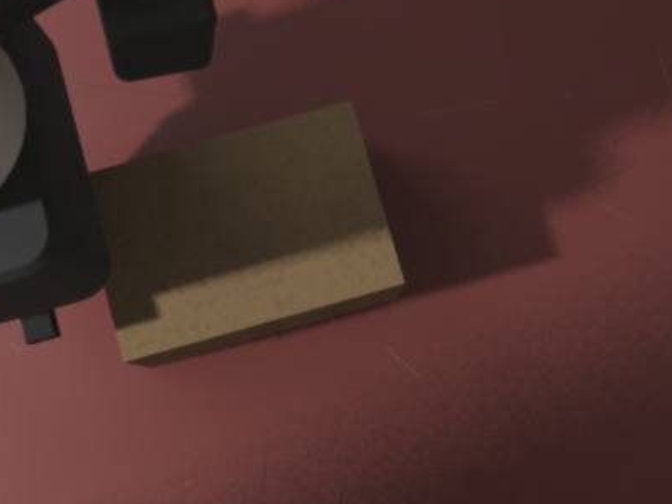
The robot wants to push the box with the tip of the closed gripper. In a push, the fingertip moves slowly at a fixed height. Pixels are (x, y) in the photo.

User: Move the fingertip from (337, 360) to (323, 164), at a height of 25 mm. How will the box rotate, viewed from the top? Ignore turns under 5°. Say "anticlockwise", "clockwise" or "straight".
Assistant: anticlockwise
